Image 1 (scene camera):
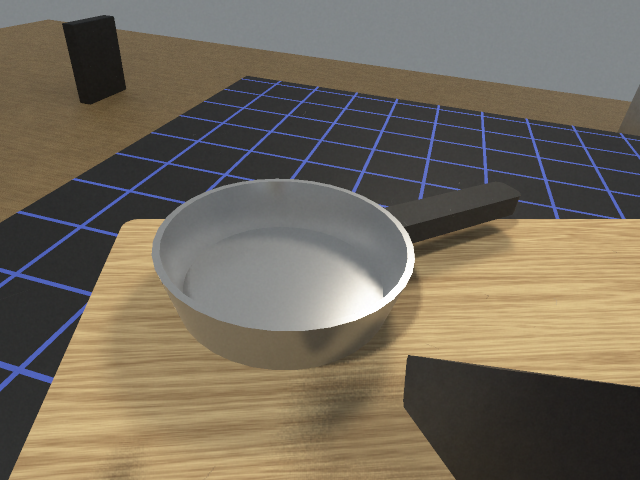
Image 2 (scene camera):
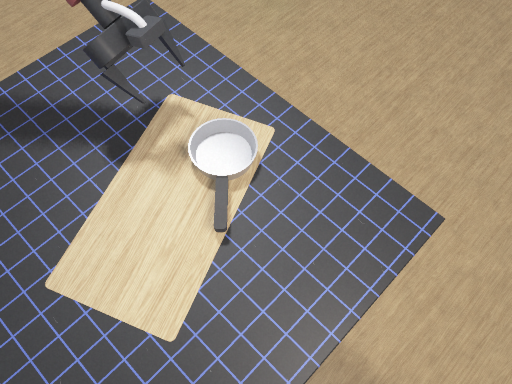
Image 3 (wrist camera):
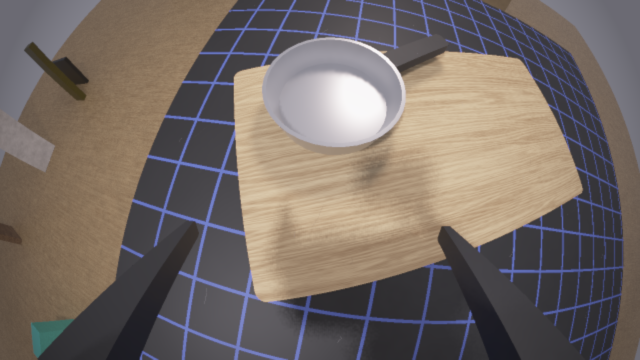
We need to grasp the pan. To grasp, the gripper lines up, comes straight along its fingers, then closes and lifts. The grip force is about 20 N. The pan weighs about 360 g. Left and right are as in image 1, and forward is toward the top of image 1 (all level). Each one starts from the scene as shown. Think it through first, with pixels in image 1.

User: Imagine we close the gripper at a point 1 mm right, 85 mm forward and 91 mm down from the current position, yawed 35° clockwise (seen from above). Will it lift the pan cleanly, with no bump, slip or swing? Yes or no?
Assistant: Open fingertips: (154, 283) and (310, 412)
Their height above the table: 10 mm
Way in: clear.
The fingers overlap it by 16 mm from their tips.
They only catch its edge, so the first finger pushes it aside.
Answer: No

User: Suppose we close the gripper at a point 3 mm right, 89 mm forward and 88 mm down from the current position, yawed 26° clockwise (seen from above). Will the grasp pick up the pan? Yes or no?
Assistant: Open fingertips: (145, 281) and (329, 383)
Their height above the table: 13 mm
Way in: clear.
The fingers overlap it by 23 mm from their tips.
They meet a corner or a slope.
That's too steep for friction to hold.
Answer: No
